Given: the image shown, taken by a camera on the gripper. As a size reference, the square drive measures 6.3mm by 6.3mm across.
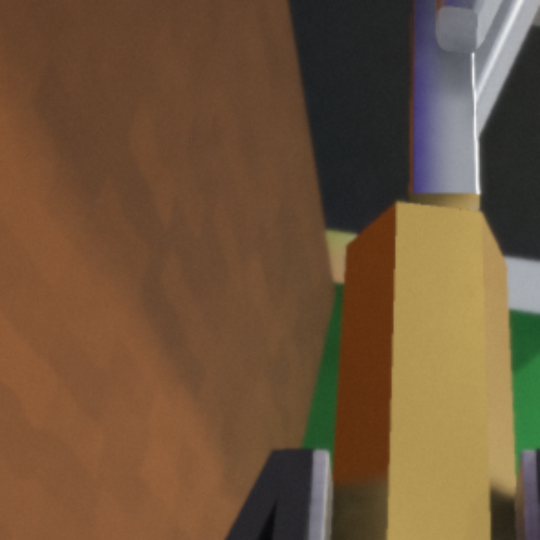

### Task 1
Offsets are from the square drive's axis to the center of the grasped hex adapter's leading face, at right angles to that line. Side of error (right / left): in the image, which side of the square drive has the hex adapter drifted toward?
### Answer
Left

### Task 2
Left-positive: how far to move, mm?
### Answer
-1.6 mm

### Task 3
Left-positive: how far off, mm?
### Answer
1.6 mm

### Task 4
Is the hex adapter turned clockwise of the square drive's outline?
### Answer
No.

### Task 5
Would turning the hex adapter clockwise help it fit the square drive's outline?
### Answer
Yes.
